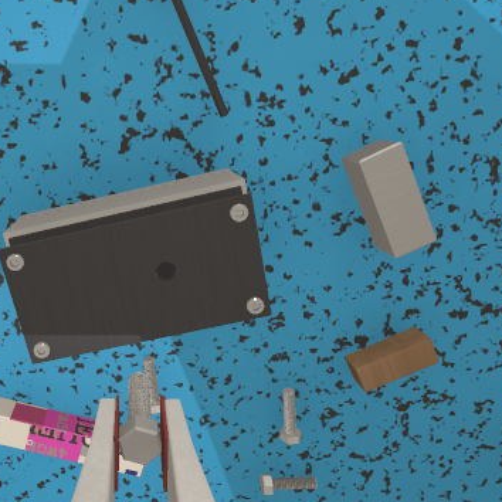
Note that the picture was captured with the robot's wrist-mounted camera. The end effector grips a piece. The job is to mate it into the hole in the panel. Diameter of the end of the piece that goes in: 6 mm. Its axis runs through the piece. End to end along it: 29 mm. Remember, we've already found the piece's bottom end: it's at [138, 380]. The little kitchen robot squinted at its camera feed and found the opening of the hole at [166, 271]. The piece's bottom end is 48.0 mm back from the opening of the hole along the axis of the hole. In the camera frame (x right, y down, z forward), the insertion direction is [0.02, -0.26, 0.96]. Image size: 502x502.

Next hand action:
Shift the piece 12 mm right and 15 mm closer to the camera. Then push it straight in.
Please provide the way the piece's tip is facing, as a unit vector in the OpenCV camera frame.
[0.02, -0.27, 0.96]
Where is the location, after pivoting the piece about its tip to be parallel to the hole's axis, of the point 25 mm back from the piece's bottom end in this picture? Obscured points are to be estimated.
[140, 437]
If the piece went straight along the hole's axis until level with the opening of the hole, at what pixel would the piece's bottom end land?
[137, 313]
